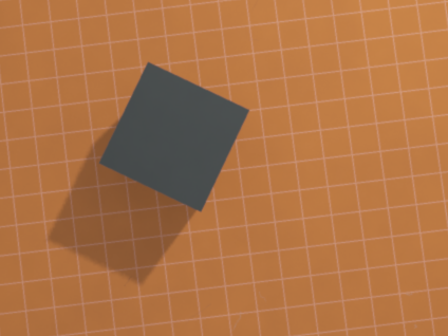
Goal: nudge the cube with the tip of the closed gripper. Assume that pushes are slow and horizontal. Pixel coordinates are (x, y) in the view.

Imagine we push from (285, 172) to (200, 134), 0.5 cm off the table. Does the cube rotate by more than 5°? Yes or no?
Yes
